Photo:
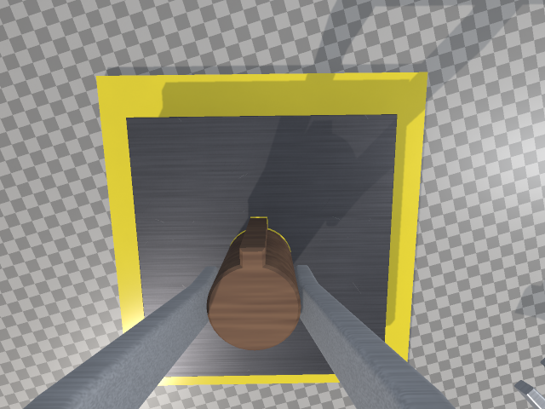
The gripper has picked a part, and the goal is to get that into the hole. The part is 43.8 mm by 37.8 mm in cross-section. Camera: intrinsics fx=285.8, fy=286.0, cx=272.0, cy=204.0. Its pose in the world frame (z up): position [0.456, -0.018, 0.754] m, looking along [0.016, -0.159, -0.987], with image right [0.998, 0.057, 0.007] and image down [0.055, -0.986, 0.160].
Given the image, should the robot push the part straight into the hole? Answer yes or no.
Yes. It's lined up and straight, so slide it straight in.
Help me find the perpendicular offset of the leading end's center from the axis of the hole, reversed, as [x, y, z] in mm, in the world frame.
[0.0, 0.0, 0.0]
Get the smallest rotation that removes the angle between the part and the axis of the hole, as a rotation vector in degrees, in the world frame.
[0, 0, 0]
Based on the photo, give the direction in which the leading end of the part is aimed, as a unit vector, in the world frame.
[0.00, 0.00, -1.00]
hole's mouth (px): (259, 258)
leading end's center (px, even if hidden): (259, 258)
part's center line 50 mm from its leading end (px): (254, 300)
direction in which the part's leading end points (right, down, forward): [0.00, -0.16, 0.99]
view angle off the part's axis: 20°
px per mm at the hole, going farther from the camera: 1.6
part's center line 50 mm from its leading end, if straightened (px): (254, 300)
